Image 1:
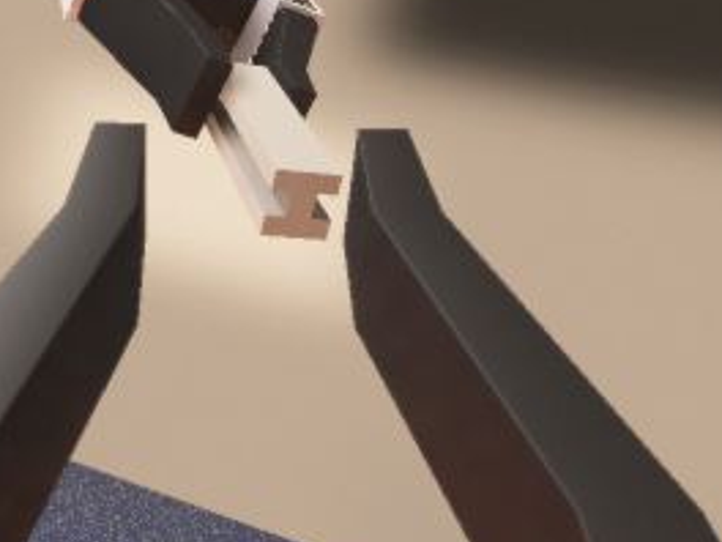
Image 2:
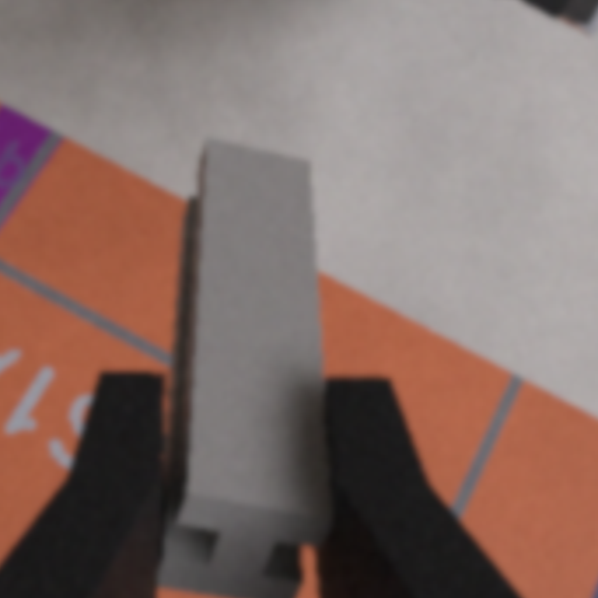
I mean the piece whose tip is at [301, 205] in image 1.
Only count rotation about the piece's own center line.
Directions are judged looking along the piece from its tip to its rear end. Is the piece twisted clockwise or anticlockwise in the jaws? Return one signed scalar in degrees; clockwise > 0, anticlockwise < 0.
-12.0
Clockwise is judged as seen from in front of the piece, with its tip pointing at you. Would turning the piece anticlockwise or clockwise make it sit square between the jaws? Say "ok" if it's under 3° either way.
Clockwise
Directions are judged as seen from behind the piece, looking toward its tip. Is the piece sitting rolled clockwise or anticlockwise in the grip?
Clockwise
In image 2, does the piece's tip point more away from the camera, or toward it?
Away
